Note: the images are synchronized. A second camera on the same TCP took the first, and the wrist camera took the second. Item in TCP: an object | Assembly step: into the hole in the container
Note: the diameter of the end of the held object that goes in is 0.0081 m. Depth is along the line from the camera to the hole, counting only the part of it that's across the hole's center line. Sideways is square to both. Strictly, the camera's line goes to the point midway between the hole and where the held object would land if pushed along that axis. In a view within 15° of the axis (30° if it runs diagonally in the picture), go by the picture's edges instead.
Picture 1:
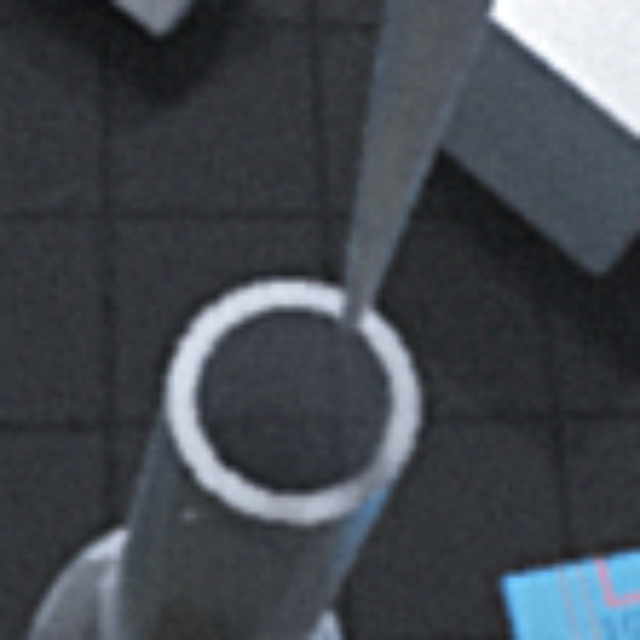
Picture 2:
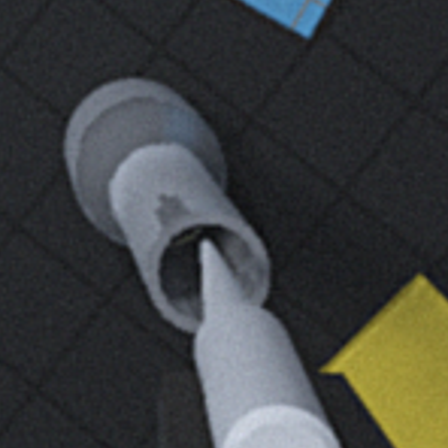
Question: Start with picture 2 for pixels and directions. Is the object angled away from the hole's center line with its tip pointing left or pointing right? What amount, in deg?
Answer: Right, 3°
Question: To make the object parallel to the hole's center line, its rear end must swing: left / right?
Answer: Right
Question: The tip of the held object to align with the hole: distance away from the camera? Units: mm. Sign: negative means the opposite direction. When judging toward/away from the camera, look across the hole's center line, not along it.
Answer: 5.0
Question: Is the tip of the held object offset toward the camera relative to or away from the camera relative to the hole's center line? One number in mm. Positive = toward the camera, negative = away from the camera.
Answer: 5.0
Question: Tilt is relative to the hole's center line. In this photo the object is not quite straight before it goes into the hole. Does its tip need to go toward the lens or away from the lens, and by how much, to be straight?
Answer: Toward the lens, 5°
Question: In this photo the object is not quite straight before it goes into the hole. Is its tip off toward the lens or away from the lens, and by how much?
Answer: Away from the lens, 5°
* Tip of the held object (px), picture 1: (349, 322)
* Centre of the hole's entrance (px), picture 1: (294, 398)
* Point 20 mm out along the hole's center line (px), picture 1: (337, 291)
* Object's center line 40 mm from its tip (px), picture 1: (434, 19)
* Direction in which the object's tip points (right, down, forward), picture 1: [-0.20, 0.62, 0.76]
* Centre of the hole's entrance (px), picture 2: (207, 273)
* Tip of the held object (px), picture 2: (206, 246)
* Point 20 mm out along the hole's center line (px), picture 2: (231, 313)
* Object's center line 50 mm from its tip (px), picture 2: (239, 342)
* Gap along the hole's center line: 4.8 mm
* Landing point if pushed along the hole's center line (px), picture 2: (201, 237)
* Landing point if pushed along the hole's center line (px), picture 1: (339, 347)
